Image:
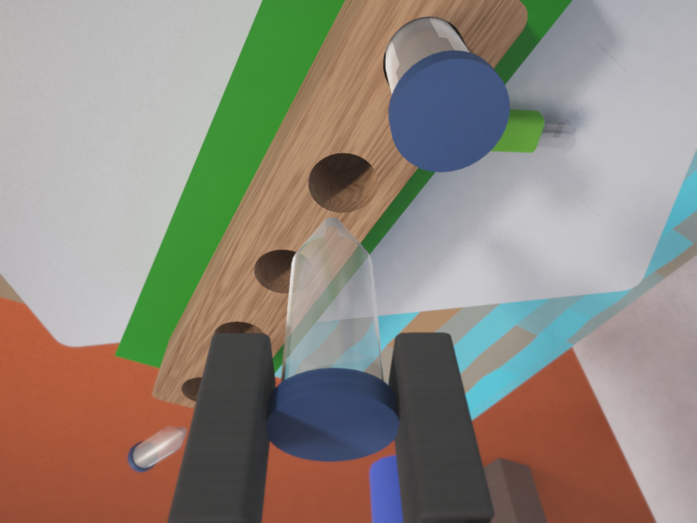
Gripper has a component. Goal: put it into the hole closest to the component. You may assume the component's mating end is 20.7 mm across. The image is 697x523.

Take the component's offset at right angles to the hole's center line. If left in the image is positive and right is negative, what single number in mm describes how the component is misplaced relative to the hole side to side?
+4 mm
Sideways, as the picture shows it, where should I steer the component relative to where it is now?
Further right
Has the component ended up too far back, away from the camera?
Yes
